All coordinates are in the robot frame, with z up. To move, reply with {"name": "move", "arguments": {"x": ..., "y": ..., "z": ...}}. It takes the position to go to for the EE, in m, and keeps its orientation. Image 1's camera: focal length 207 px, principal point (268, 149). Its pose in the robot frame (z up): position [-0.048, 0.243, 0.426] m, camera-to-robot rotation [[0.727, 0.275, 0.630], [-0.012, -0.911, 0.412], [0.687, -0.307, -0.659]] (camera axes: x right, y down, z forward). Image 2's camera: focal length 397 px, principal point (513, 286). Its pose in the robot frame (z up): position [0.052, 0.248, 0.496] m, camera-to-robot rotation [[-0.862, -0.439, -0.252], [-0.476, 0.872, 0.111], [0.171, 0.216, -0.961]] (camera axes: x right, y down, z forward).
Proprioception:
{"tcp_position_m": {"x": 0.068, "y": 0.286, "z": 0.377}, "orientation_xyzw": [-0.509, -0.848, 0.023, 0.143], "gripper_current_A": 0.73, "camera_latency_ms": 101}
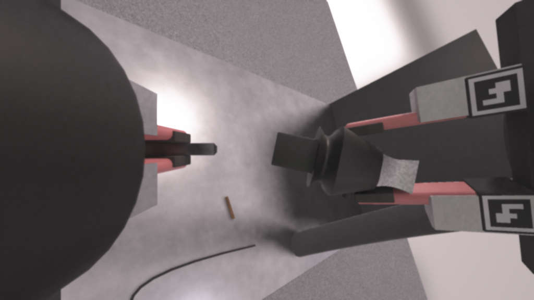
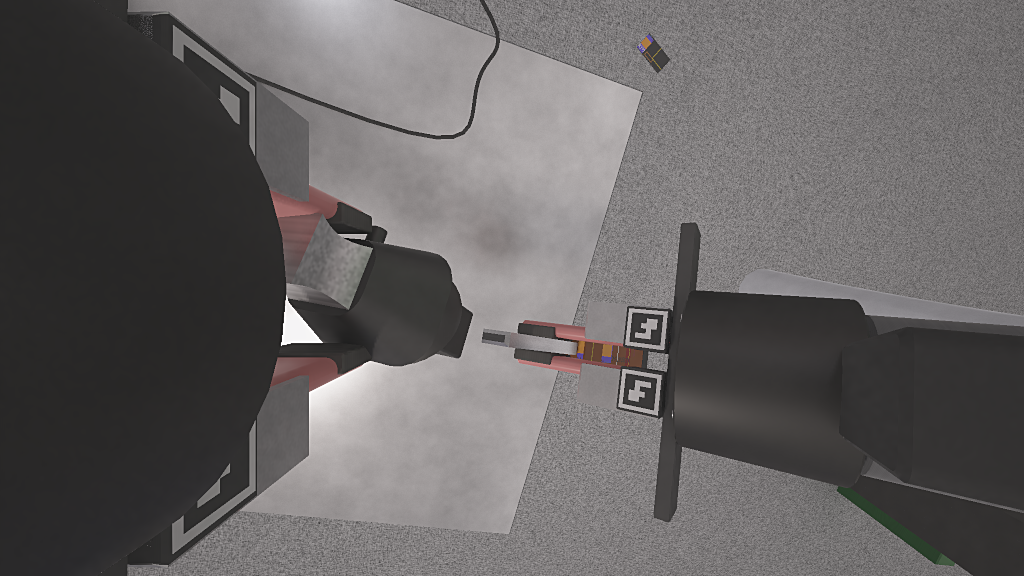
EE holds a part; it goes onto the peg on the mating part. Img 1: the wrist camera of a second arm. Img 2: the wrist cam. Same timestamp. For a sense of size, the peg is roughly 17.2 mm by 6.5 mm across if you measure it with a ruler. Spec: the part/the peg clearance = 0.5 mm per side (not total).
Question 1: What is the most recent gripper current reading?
0.73 A
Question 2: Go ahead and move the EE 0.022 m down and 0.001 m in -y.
{"name": "move", "arguments": {"x": 0.068, "y": 0.285, "z": 0.355}}
